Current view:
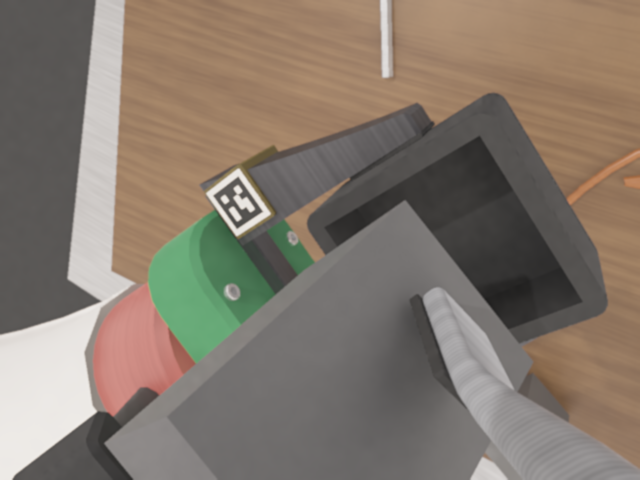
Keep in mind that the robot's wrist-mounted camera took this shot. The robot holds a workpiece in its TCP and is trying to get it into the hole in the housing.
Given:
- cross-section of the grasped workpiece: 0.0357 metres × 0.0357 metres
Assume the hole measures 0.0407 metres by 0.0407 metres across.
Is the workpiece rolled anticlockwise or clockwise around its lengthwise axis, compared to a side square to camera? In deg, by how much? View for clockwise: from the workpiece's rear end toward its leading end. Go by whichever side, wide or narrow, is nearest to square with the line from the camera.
Clockwise, 17 deg

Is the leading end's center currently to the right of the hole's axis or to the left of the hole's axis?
Left

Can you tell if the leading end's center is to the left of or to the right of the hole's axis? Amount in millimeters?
Left, 3.9 mm

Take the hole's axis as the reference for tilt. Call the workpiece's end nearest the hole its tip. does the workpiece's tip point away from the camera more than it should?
no

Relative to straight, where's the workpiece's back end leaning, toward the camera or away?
It's leaning away from the camera.

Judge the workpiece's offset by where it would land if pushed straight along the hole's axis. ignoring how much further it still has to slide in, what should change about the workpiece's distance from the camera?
make it closer

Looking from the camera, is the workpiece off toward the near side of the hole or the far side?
Far side

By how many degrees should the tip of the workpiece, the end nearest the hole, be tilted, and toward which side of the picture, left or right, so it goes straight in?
13° to the left

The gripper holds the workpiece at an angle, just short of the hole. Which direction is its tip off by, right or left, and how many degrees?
Right, 13 degrees

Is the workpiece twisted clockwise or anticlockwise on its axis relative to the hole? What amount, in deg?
Anticlockwise, 7 deg

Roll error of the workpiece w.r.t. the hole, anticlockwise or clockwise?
Anticlockwise

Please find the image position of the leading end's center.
(404, 310)

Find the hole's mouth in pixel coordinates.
(444, 262)

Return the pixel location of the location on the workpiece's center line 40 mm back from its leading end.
(273, 463)

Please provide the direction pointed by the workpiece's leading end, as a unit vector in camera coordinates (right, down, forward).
[0.60, -0.50, 0.63]

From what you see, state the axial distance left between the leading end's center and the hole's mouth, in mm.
17.5 mm

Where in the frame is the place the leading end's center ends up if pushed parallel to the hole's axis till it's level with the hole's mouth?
(421, 271)
